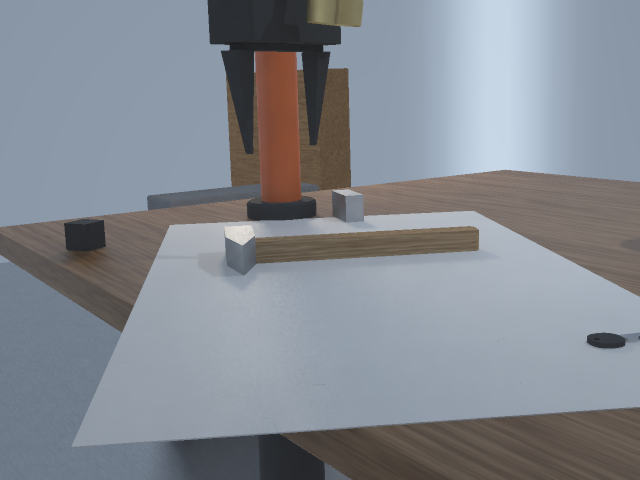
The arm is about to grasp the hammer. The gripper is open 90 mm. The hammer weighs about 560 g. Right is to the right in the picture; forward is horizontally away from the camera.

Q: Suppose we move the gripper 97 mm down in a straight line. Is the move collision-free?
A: No
